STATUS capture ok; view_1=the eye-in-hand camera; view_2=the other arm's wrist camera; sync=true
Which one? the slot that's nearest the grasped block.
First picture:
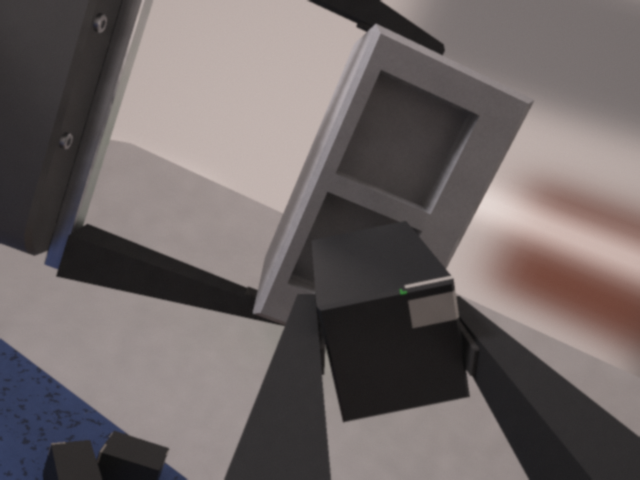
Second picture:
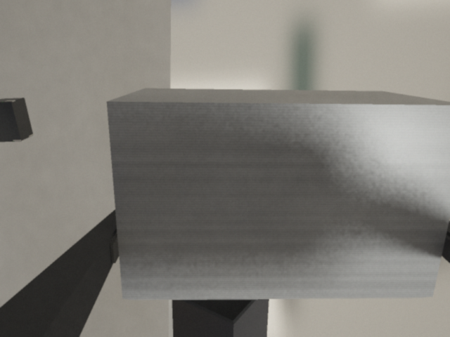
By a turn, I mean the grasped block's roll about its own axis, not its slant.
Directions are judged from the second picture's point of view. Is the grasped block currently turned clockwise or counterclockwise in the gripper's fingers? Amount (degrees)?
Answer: Clockwise, 13 deg
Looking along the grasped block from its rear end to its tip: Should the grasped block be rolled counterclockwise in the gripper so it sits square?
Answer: No
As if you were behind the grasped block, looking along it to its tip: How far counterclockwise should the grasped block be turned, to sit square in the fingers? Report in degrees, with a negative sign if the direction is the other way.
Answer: -13
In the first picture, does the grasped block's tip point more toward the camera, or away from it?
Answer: Away
